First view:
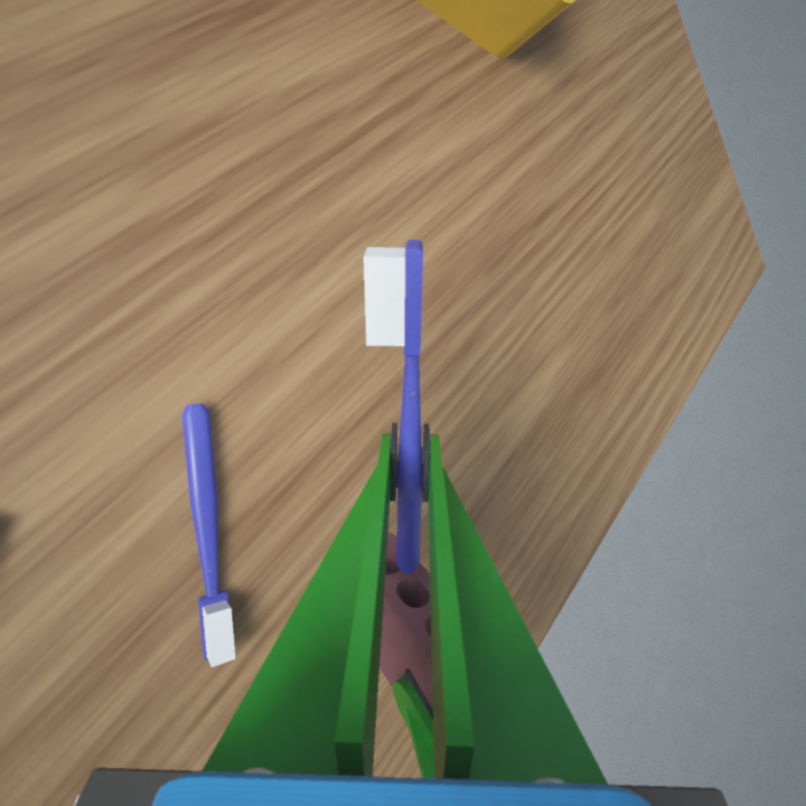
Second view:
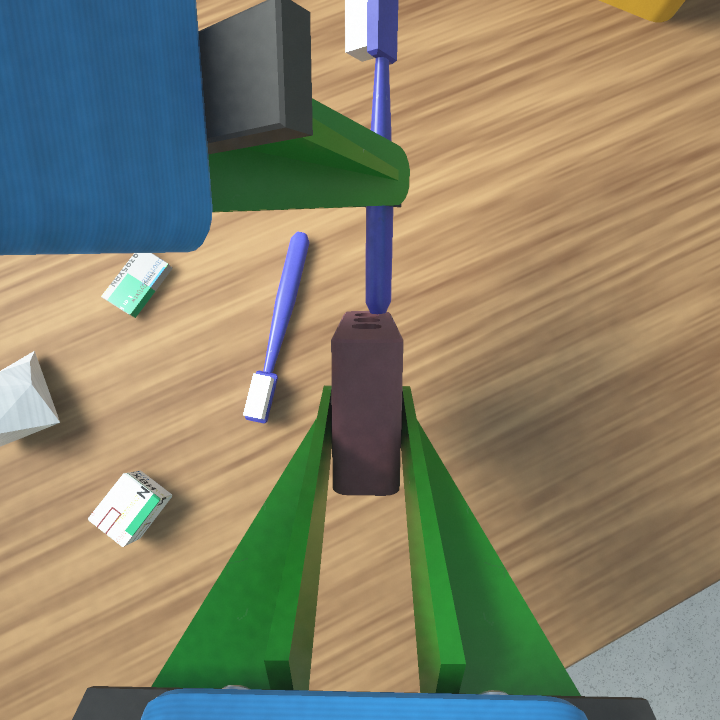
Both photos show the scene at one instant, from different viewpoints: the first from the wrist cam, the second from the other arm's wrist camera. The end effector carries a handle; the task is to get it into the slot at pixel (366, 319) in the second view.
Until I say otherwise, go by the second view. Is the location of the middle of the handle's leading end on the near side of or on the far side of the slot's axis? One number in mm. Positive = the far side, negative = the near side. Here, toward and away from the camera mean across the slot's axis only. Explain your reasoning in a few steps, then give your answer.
The second view: leading end at (378, 312), slot at (366, 319)
The first view: leading end at (407, 566), slot at (412, 592)
Let g be the gap along the axis, d the offset away from the second view's camera, and s the offset to the right in the second view
s ≈ 4.0 mm
In the second view it looks 2.5 mm out along the axis: 0.99 g + 0.12 d = 2.5
In the first view it looks 8.3 mm out along the axis: 0.65 g + 0.64 d + 0.41 s = 8.3
Solving: g = 1.4 mm, d = 8.9 mm
Answer: 8.9
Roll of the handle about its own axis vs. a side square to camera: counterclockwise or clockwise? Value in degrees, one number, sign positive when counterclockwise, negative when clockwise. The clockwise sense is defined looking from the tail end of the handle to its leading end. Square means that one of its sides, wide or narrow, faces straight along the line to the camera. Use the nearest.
-33
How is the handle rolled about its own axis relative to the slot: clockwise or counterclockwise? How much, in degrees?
Clockwise, 35°
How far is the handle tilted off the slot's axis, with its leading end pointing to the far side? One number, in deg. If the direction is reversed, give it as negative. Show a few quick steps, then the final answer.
If it were straight, the handle would be seen about 84° from end-on
It's seen about 81° from end-on
Its tail end leans 84 - 81 = 3° to the near side, so its leading end points to the far side
Answer: 3
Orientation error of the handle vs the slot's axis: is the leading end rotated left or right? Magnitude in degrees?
0°
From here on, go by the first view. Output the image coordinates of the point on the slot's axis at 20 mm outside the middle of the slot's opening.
(412, 546)
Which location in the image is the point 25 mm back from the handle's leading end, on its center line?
(408, 510)
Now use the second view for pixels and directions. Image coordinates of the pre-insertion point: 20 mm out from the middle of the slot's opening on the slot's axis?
(367, 259)
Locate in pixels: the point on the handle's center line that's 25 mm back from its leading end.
(379, 240)
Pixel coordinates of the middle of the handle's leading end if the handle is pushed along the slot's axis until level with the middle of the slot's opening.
(378, 317)
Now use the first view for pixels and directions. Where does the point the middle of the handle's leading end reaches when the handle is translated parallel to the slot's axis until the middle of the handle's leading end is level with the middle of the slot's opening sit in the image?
(407, 569)
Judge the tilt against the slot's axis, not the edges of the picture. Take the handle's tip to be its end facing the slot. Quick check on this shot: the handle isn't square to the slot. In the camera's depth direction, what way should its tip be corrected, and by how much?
Toward the camera, 2°
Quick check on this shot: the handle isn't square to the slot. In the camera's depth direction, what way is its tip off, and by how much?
Away from the camera, 2°
